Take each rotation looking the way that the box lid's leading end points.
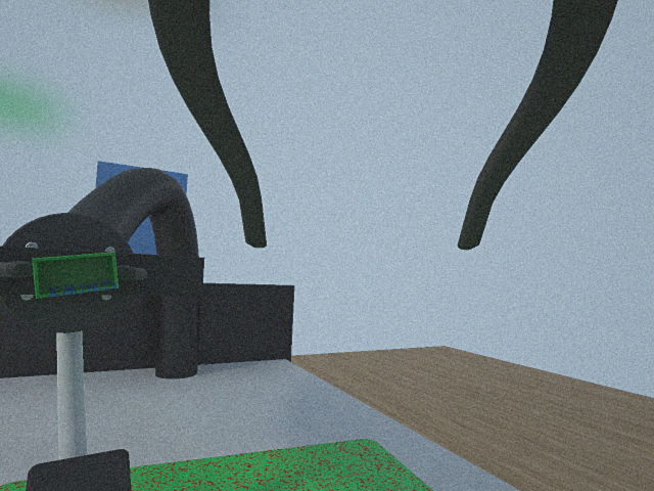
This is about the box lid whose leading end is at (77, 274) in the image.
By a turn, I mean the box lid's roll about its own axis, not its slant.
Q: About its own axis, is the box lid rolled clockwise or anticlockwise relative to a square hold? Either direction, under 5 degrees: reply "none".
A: Clockwise
